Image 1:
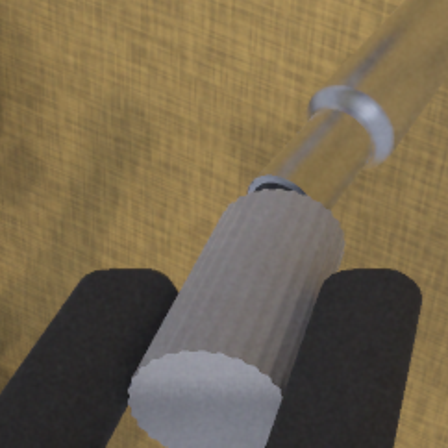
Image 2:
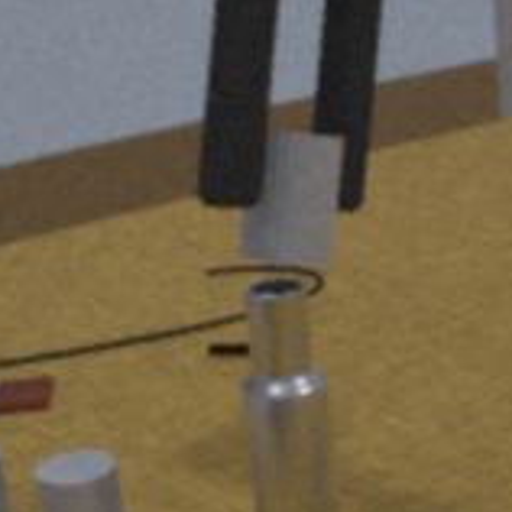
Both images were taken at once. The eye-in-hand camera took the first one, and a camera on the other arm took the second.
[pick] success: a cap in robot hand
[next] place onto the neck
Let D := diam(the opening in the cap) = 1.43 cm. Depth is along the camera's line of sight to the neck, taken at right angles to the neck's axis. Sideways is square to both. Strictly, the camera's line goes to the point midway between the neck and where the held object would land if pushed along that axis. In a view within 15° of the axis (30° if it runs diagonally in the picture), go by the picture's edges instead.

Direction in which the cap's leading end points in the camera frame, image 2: [-0.10, 0.99, 0.09]
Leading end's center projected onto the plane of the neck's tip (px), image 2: (286,282)
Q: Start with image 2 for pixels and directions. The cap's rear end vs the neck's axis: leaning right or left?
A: Right
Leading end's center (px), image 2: (284,259)
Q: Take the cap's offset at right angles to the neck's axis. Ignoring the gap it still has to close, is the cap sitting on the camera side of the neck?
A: No
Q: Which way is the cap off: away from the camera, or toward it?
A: away
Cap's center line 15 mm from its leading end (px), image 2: (291,186)
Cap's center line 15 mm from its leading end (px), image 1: (243,327)
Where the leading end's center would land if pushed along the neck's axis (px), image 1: (300,215)
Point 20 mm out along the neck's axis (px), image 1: (191,316)
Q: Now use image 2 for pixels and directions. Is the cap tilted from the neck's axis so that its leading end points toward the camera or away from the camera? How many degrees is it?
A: 11.2° toward
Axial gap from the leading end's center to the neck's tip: 5 mm
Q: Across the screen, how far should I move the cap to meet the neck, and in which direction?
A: 3 mm to the left
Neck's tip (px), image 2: (274,287)
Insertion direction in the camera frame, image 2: [0.08, 0.95, 0.29]
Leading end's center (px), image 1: (282,238)
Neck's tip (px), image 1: (281,209)
